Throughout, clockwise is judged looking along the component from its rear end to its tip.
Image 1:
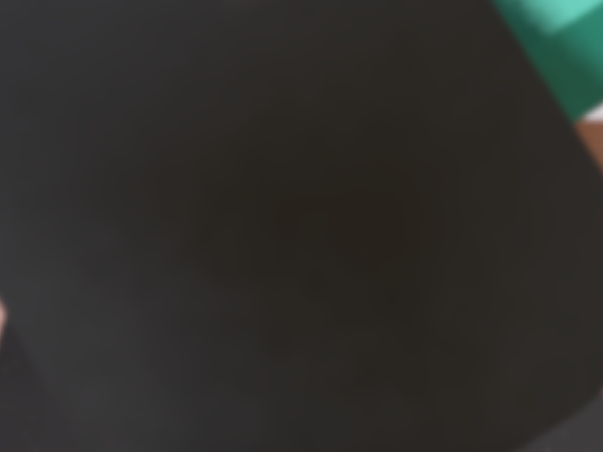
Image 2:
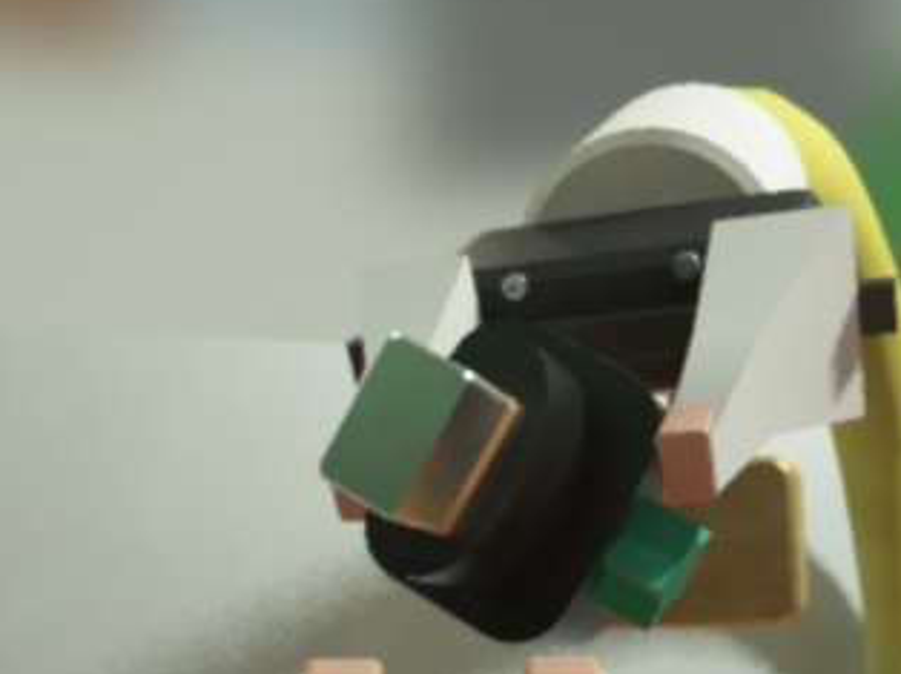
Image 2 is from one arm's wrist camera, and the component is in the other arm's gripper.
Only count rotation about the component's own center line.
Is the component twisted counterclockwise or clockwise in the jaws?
Counterclockwise
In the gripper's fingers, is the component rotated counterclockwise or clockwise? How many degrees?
32° counterclockwise
